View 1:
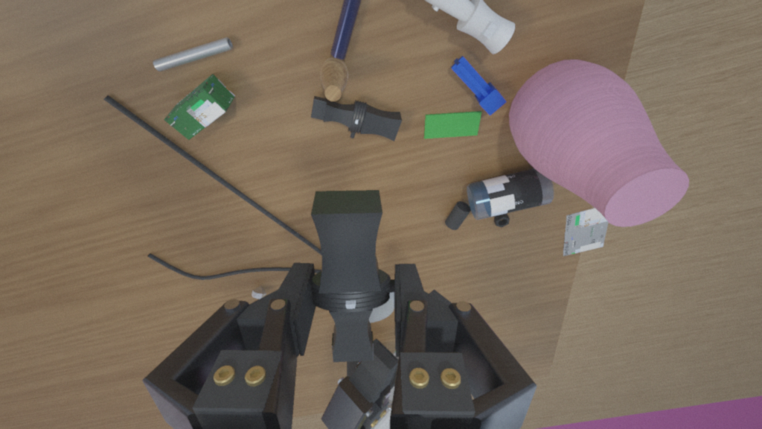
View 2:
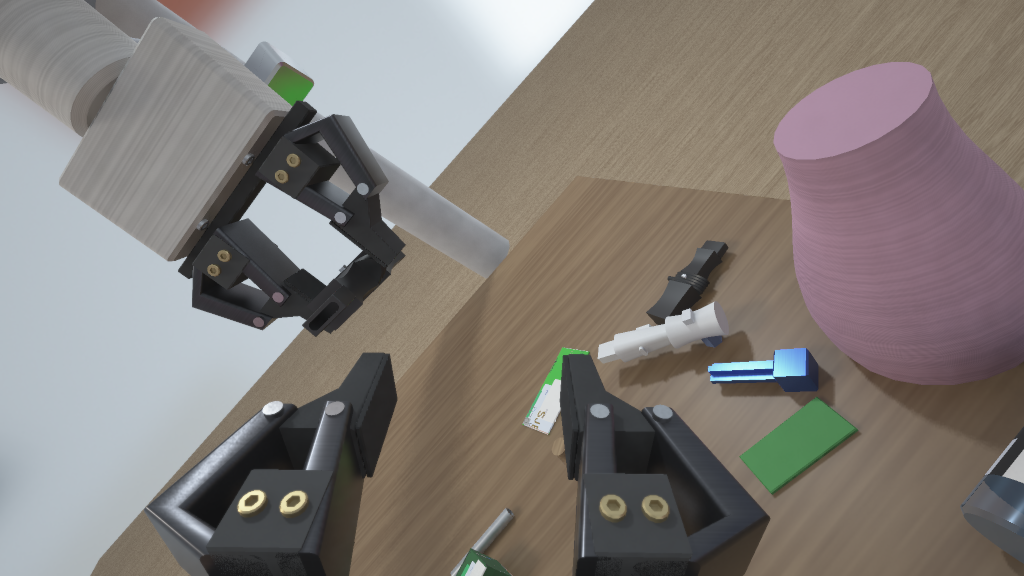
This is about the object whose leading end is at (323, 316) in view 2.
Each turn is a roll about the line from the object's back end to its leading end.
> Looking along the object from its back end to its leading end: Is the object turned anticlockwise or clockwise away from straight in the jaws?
anticlockwise
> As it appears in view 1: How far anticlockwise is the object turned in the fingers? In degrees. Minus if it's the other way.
5
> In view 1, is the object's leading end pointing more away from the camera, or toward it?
away
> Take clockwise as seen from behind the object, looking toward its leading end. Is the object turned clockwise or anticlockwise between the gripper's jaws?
anticlockwise
